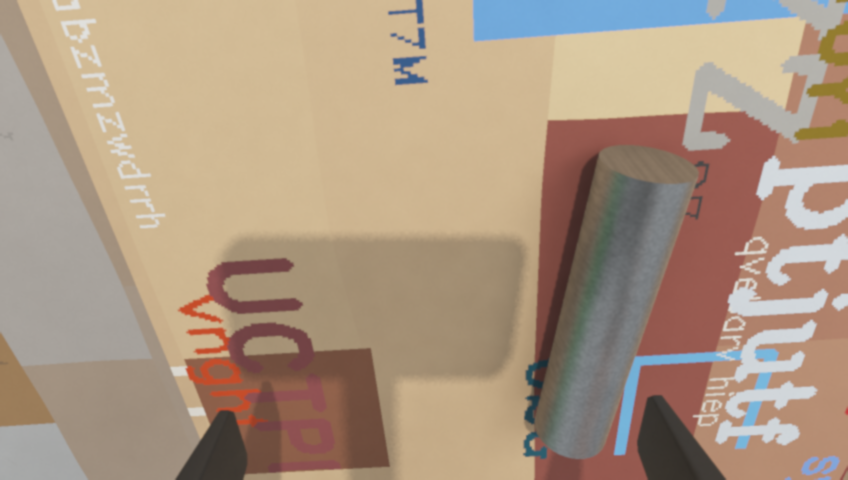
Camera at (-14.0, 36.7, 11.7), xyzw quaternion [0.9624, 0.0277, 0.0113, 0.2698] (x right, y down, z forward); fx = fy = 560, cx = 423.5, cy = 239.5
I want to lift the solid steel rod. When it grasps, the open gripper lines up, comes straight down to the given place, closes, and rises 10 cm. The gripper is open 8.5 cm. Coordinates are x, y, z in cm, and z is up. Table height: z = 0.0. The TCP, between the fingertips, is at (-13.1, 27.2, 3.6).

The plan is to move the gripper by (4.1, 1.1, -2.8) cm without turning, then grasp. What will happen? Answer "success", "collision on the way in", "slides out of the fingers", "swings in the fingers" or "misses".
success

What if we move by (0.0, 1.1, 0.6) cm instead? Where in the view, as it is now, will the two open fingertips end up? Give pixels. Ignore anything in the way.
(226, 422) and (667, 407)

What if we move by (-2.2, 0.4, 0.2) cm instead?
(127, 425) and (545, 411)

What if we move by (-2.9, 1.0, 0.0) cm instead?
(88, 394) and (510, 379)
